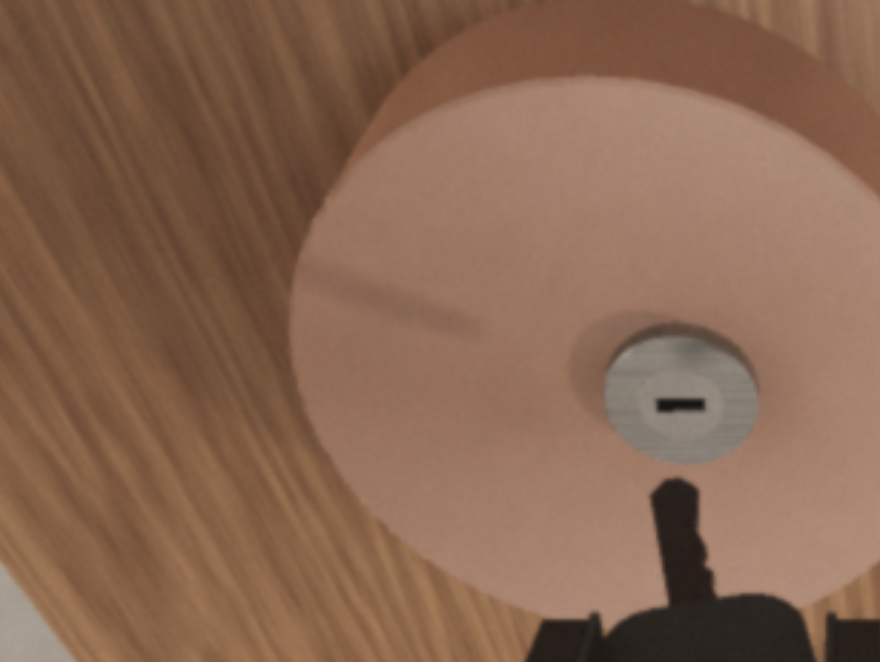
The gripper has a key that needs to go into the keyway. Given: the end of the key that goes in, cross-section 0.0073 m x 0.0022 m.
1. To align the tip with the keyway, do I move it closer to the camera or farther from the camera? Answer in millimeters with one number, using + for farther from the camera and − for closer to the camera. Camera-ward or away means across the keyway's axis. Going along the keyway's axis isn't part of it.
-2
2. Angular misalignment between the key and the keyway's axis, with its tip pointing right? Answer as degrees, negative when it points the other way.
-12
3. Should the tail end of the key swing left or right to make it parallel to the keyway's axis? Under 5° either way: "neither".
left
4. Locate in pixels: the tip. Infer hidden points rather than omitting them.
(672,483)
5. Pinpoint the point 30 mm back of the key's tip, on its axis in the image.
(700,624)
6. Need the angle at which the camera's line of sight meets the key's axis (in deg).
39°
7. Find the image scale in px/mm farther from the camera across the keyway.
5.2
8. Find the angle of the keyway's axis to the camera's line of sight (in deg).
36°
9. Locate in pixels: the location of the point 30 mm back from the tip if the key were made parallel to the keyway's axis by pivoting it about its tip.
(653,627)
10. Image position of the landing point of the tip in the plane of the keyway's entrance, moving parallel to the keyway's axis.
(682,414)
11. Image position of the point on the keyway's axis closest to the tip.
(671,474)
